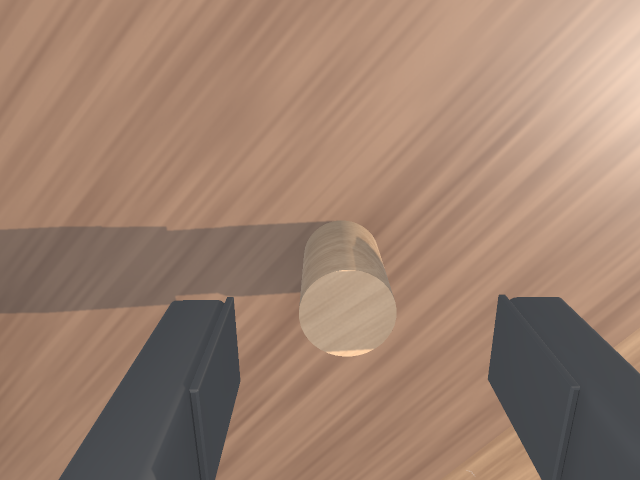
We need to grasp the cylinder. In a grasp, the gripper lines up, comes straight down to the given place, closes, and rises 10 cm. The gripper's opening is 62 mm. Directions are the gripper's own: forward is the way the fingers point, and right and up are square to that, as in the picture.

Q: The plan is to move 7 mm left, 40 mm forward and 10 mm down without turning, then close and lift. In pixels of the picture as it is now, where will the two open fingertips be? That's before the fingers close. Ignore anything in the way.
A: [237, 300] and [425, 298]

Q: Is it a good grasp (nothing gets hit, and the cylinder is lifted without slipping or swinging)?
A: Yes.
